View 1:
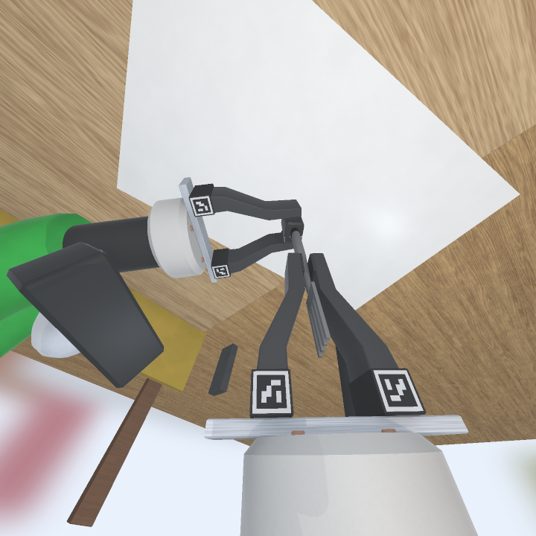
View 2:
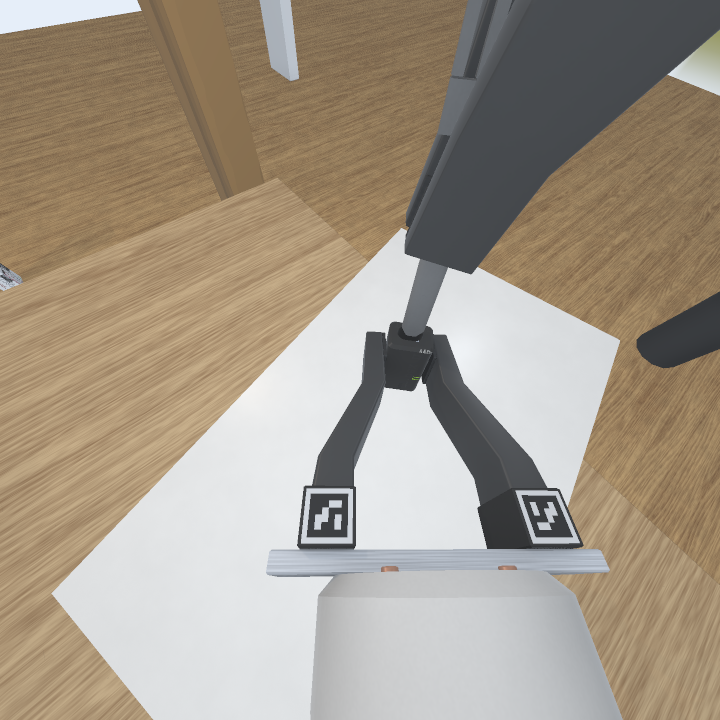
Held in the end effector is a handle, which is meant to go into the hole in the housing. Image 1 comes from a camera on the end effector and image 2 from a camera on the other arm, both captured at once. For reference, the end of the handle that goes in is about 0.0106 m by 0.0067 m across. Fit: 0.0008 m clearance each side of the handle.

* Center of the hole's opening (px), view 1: (294, 233)
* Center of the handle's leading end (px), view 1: (295, 234)
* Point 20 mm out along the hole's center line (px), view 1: (297, 244)
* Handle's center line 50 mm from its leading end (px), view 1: (303, 267)
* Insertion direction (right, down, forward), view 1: [-0.02, -0.61, 0.79]
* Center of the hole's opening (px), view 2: (410, 333)
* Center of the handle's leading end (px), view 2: (411, 332)
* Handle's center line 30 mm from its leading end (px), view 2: (427, 283)
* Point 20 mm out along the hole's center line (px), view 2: (419, 303)
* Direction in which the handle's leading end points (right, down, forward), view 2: [-0.05, 0.56, 0.83]
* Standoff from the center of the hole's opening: 0.5 mm
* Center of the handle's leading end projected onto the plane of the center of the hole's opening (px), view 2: (411, 333)
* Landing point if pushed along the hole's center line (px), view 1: (294, 233)

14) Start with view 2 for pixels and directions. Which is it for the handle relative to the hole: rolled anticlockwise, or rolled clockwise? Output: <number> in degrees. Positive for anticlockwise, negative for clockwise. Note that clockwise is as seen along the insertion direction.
0

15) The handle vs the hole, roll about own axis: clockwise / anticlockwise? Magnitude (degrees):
0°

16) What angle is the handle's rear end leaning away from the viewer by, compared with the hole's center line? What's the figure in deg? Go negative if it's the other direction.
0

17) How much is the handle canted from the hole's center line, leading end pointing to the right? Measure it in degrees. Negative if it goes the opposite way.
0

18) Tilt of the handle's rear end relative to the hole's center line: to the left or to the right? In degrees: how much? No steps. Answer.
0°

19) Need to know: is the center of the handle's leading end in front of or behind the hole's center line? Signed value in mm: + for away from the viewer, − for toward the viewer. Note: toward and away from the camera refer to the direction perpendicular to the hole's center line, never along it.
0.2

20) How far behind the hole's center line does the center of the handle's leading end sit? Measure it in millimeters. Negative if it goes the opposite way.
0.2
